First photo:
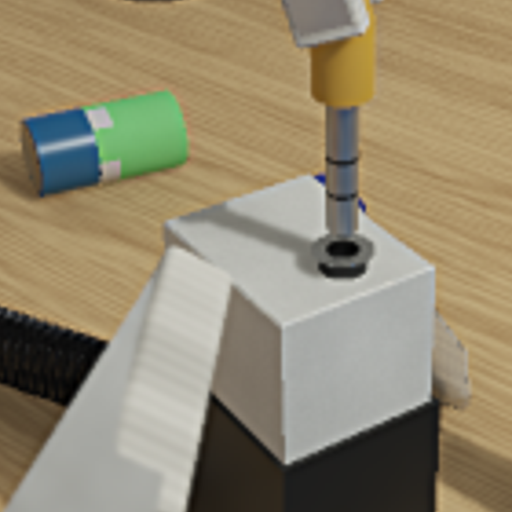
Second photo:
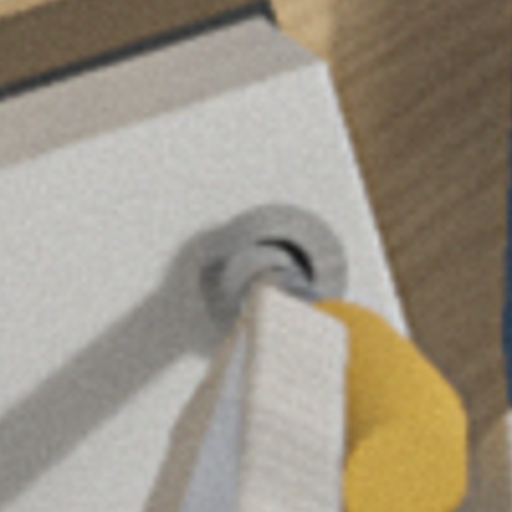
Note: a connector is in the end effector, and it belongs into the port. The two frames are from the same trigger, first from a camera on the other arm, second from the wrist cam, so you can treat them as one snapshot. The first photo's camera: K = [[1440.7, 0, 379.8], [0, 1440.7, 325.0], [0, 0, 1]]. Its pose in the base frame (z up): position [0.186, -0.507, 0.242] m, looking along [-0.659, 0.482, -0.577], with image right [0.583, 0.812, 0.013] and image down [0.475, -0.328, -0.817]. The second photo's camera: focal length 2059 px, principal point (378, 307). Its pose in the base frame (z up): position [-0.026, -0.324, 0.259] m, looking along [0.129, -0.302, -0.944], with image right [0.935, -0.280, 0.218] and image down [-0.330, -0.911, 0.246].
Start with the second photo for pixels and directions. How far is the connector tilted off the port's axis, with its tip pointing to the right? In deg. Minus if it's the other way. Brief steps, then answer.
Tip at (257, 279)
50 mm back along its center line: (399, 474)
If it were straight, that would be at (391, 472)
The difference has a component of 7.4 px to the right
At about 16.18 px/mm, that's 7.4 / 16.18 = 0.5 mm
Its rear end leans asin(0.5 / 50) = 1° that way, so its tip points to the left
Answer: -1

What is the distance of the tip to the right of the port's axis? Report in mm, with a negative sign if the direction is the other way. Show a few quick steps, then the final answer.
Tip at (257, 279), port at (274, 276)
Gap along the axis ≈ 2.8 mm
Pushed straight in, it lands at (252, 271)
Its miss has a component of 22.3 px to the left
Scale that way ≈ 11.68 px/mm
Offset = 22.3 / 11.68 = 1.9 mm
Answer: -1.9

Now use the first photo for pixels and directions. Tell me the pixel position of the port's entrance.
(343, 249)

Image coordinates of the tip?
(342, 232)

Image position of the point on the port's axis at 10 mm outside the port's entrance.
(342, 205)

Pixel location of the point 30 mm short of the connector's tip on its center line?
(342, 92)

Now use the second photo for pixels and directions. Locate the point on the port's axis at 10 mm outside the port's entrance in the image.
(295, 305)

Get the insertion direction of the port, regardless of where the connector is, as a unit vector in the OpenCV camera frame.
[-0.22, -0.25, 0.94]

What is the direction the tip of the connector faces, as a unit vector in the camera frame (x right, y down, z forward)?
[-0.23, -0.25, 0.94]

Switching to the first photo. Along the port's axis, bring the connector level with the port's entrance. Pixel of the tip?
(342, 244)
